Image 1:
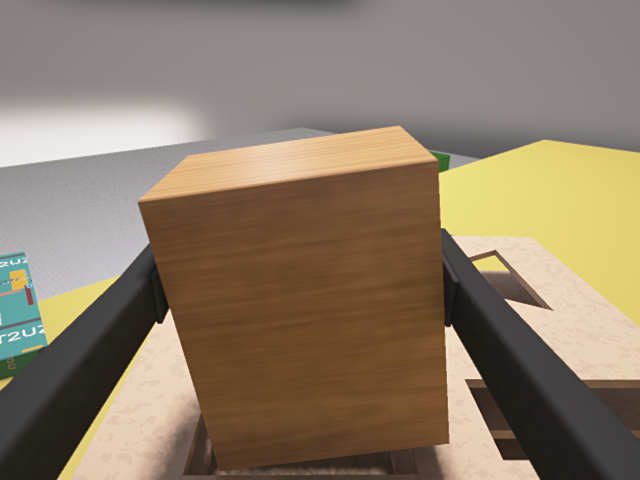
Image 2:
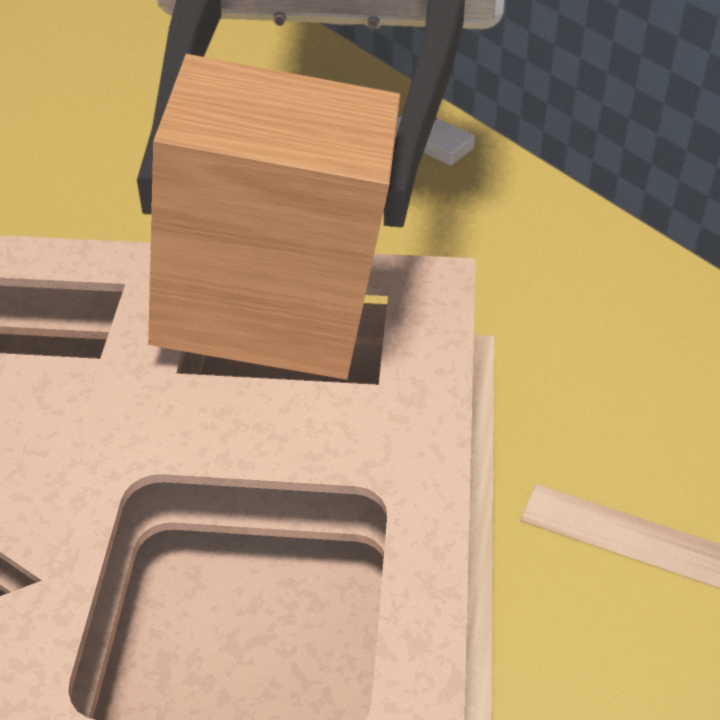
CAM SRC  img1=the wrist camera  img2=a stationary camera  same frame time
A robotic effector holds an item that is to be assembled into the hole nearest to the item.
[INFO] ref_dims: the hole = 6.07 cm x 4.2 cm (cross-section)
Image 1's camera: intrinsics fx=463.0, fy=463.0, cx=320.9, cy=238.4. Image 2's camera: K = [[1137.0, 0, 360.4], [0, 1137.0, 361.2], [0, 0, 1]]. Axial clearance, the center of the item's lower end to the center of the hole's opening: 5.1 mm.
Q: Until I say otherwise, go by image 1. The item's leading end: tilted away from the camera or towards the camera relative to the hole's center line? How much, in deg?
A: 1 deg away
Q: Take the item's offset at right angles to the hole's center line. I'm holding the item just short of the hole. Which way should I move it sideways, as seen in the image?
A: Left.
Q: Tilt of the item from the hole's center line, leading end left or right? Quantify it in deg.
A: 9 deg right
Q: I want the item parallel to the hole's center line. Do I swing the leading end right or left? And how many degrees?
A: 9 deg left
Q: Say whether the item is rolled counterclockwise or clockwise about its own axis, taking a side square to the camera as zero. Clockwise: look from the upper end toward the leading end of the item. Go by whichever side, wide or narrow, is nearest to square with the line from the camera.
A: clockwise
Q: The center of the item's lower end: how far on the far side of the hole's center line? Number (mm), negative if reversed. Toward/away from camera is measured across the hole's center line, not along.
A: 0.1
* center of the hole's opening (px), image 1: (302, 415)
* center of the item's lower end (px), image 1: (330, 402)
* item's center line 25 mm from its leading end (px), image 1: (318, 331)
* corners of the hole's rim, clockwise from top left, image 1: (213, 370), (391, 370), (418, 474), (182, 475)
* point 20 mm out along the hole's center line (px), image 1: (303, 359)
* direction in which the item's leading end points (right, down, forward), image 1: [0.14, 0.91, 0.38]
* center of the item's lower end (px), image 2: (258, 315)
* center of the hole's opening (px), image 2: (286, 329)
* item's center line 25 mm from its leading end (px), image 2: (266, 255)
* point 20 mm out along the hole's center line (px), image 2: (282, 281)
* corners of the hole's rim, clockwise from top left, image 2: (201, 278), (388, 288), (378, 384), (176, 373)
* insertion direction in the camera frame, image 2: [0.01, 0.69, 0.73]
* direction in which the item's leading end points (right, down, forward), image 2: [-0.15, 0.67, 0.72]
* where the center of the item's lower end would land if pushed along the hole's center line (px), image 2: (259, 327)
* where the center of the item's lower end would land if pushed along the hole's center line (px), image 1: (329, 415)
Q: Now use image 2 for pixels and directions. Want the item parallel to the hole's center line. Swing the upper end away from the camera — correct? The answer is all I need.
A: yes
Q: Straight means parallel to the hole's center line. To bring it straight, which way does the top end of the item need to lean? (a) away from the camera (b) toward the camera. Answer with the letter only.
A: a
